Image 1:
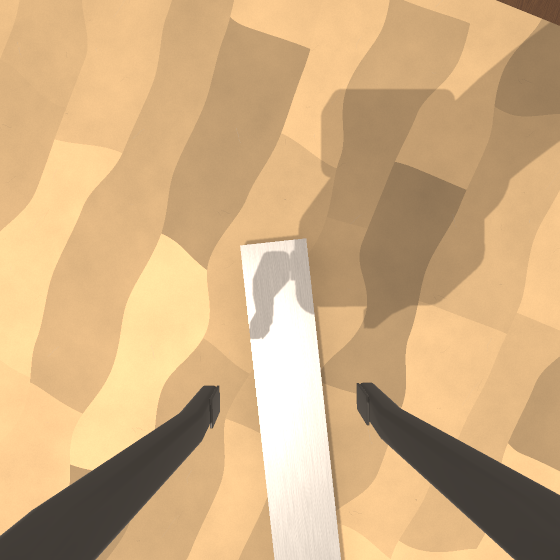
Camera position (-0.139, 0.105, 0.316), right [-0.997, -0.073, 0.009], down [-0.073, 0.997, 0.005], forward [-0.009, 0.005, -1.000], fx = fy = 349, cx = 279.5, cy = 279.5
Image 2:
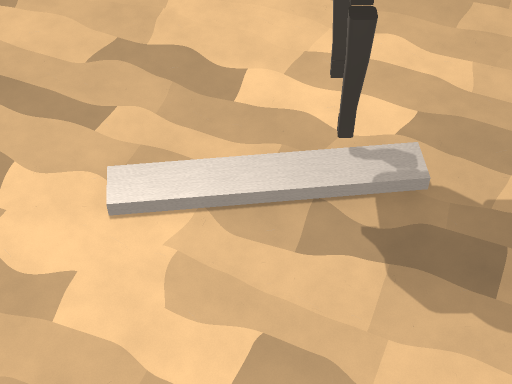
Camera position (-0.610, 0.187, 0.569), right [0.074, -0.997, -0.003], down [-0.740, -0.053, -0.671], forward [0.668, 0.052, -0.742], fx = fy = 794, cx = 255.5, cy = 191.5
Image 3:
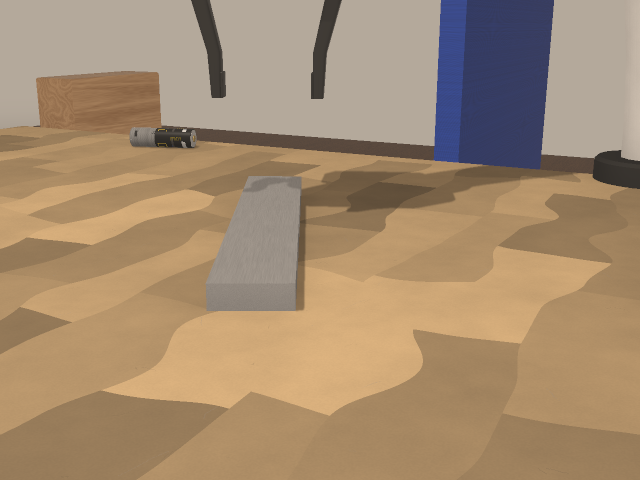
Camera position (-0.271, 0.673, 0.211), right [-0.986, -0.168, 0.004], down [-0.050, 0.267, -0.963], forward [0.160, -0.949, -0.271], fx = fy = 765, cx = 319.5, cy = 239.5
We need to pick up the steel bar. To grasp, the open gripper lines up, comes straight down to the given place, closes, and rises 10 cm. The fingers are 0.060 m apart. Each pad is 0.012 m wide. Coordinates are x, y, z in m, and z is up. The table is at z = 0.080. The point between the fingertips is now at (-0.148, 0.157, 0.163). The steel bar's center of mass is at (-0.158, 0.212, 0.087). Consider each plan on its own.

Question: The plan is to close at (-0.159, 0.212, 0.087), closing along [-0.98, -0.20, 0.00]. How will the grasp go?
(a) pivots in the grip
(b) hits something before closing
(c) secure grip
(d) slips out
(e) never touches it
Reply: c

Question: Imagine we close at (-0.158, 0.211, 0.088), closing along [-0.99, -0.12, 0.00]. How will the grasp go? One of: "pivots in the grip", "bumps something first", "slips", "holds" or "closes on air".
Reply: holds

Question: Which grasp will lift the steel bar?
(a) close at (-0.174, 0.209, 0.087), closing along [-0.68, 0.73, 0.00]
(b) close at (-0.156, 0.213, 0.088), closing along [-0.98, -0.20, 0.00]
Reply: (b)
